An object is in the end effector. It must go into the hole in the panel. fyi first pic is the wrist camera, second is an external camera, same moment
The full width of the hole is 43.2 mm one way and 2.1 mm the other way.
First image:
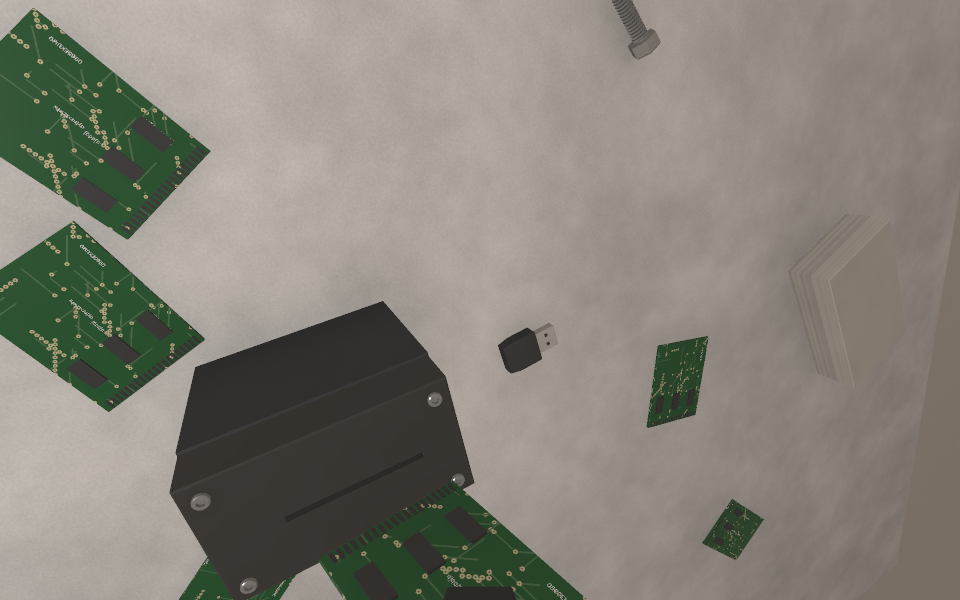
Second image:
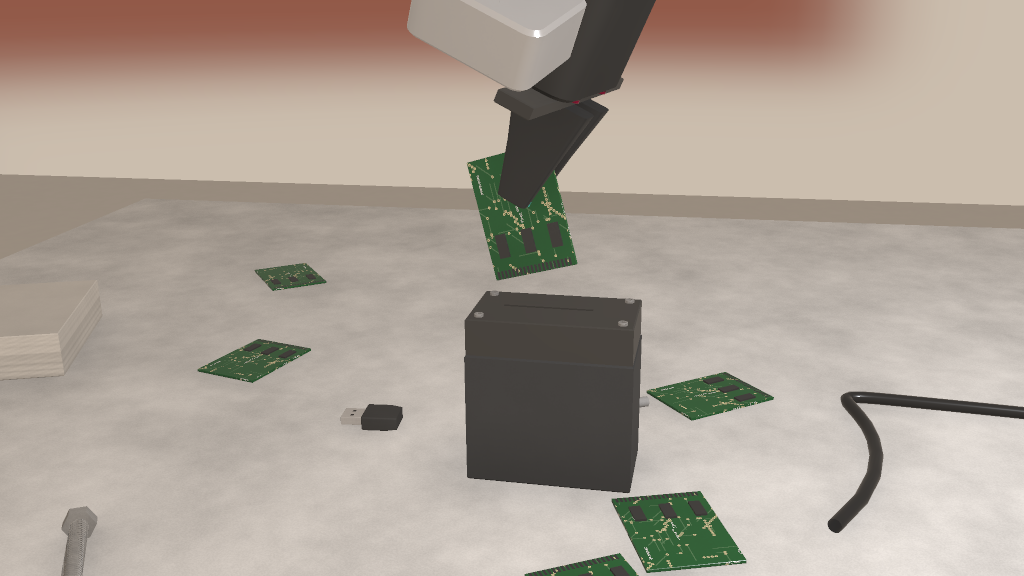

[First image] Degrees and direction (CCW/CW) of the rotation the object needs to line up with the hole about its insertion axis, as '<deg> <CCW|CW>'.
13 CCW
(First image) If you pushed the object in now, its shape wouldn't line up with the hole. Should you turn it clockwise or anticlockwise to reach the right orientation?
Turn it anticlockwise.
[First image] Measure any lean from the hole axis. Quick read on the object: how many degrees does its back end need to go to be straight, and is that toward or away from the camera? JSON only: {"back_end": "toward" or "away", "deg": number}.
{"back_end": "toward", "deg": 8}
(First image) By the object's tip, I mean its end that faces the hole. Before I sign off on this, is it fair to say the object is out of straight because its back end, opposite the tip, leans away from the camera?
Yes
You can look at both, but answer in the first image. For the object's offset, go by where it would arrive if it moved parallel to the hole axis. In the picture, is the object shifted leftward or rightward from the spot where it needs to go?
It's shifted rightward.
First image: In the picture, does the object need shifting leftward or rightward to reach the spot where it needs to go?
It needs shifting leftward.
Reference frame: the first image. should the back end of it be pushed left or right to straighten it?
left
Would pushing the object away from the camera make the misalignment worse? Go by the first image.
Yes
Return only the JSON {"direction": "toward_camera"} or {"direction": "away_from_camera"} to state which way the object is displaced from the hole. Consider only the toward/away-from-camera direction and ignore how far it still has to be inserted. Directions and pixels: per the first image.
{"direction": "away_from_camera"}
